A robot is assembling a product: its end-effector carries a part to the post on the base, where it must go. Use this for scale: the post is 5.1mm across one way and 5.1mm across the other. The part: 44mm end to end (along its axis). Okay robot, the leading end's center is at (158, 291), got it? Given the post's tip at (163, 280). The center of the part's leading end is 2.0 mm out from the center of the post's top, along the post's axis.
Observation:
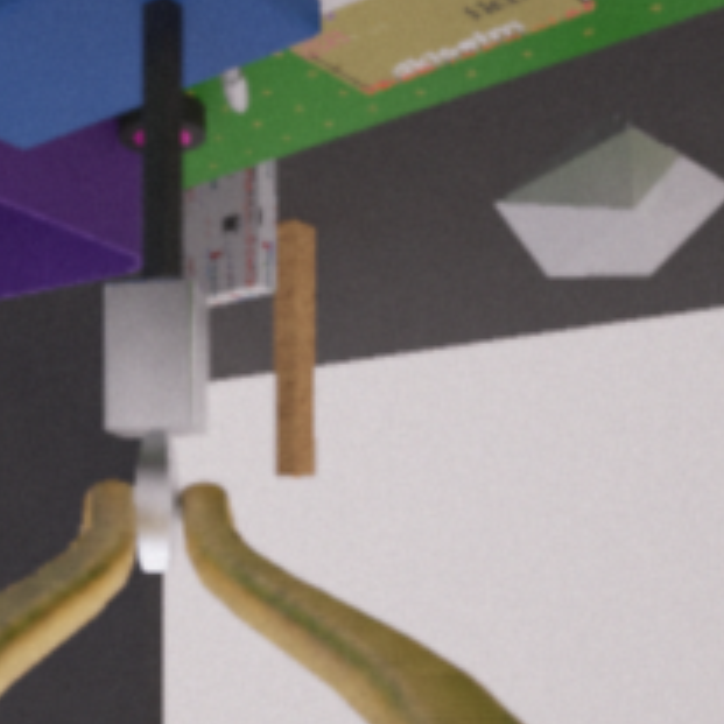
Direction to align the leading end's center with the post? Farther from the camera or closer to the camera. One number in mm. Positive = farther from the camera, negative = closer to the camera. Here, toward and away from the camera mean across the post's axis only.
+1.0
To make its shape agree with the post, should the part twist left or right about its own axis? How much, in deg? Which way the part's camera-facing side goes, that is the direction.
left, 27°
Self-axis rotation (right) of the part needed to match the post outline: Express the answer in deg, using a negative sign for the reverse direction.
-27
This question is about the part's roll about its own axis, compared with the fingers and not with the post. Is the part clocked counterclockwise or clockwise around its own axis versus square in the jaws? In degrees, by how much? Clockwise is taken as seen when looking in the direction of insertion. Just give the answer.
counterclockwise, 13°
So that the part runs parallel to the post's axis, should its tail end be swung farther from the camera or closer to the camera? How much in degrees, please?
0°
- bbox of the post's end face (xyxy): [140, 274, 185, 286]
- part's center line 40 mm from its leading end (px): (158, 547)
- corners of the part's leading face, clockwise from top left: (103, 283), (194, 277), (209, 299), (125, 304)
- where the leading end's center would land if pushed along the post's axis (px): (158, 279)
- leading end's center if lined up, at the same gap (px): (163, 293)
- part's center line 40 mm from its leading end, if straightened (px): (158, 547)
